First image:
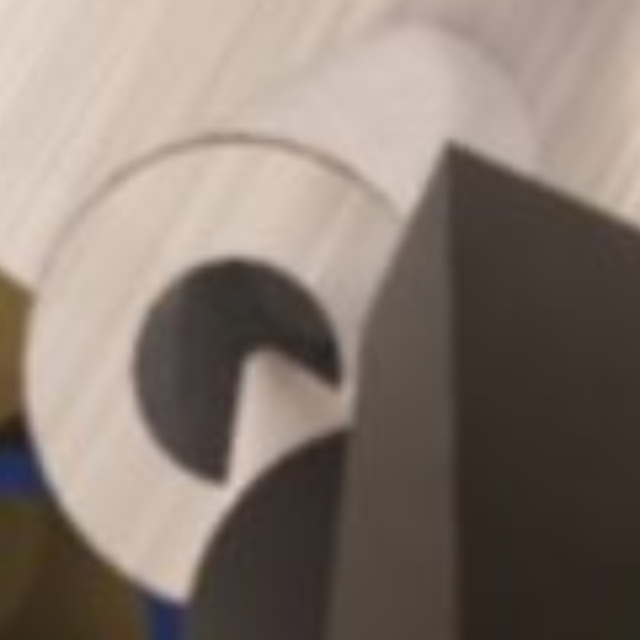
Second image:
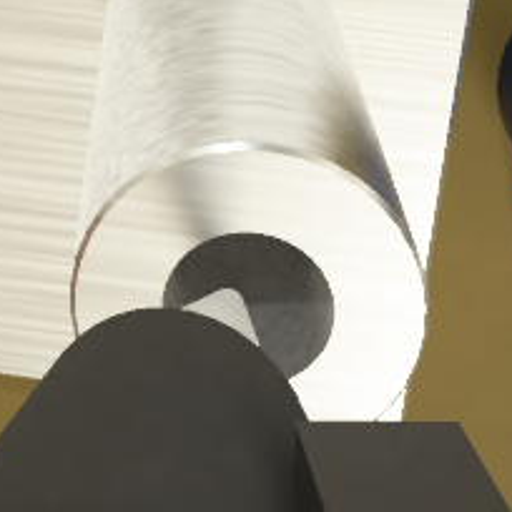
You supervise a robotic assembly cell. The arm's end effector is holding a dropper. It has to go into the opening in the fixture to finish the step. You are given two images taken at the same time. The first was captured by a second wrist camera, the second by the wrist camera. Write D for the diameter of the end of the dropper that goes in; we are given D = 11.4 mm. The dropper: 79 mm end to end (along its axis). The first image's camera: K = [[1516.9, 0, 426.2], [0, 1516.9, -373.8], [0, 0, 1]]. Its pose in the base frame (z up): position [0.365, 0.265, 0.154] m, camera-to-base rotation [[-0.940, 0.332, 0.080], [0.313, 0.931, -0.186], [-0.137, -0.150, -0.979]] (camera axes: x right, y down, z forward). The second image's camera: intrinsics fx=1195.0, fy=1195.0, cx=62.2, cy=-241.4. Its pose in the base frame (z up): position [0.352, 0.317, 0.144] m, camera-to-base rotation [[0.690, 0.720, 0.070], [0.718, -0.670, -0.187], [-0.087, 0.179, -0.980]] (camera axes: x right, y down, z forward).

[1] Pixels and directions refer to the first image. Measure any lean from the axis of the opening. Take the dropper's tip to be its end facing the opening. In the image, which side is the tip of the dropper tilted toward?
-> Left

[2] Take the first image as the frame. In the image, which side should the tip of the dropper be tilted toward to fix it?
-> Right

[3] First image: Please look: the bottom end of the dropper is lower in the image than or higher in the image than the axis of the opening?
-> Higher

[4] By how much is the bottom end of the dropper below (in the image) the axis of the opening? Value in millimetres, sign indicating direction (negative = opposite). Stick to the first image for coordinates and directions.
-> -0.6

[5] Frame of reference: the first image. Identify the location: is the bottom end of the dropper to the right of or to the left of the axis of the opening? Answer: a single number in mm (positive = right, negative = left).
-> 2.2

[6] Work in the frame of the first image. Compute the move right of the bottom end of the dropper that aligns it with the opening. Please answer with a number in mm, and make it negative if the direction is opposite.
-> -2.2
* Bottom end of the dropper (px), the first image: (265,372)
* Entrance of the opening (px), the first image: (236,371)
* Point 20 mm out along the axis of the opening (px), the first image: (115,525)
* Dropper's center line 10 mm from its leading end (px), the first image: (294,442)
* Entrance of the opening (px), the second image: (247,310)
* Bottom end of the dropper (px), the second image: (228,306)
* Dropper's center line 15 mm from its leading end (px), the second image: (201,377)
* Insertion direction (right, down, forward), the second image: [0.09, -0.18, 0.98]
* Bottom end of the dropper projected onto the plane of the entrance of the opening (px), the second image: (226,288)
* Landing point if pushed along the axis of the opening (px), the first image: (274,360)

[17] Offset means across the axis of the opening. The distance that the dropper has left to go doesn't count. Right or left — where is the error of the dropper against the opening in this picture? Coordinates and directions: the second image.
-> Left
